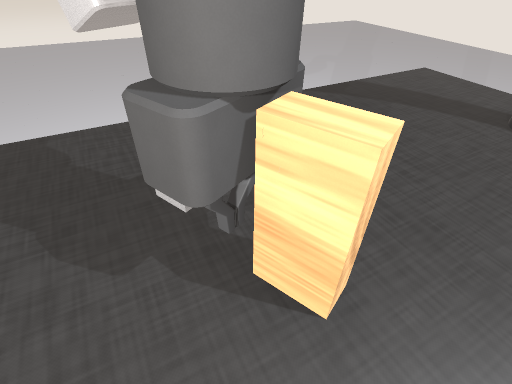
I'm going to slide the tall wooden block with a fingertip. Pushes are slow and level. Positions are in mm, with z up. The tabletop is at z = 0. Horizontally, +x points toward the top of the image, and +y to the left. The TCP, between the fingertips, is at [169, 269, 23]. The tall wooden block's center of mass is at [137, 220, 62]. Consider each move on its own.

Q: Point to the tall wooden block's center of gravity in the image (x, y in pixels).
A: [310, 215]

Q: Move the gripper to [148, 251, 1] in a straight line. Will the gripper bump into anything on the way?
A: Yes.

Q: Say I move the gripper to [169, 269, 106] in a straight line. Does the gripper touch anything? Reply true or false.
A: false

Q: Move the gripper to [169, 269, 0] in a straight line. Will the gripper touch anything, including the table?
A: Yes

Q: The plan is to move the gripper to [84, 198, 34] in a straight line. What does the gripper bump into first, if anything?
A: The tall wooden block
